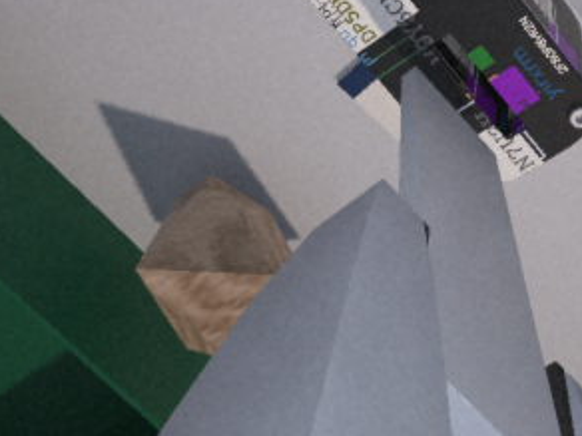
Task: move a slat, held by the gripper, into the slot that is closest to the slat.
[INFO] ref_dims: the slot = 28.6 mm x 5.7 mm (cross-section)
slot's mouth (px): (479, 88)
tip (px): (449, 115)
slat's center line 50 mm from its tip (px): (466, 255)
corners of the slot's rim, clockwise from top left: (429, 47), (450, 33), (527, 128), (507, 141)
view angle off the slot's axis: 28.8 degrees
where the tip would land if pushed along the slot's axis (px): (452, 96)
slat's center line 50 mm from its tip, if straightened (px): (417, 286)
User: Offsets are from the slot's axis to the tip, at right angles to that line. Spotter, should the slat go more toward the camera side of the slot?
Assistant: Yes
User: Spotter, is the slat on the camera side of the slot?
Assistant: No
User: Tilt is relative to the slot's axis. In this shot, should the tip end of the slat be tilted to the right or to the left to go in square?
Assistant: It should be tilted to the right.
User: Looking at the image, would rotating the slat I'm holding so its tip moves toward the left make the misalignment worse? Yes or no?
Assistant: Yes
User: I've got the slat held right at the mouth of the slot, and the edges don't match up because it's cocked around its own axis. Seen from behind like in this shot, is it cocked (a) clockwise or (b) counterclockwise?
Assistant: b
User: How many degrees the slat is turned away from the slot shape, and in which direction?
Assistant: 1.9° counterclockwise
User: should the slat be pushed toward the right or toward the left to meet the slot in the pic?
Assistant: toward the right
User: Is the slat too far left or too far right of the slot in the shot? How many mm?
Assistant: Left, 5.5 mm
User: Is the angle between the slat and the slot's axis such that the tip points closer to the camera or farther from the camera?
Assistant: farther
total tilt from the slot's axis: 10.6 degrees
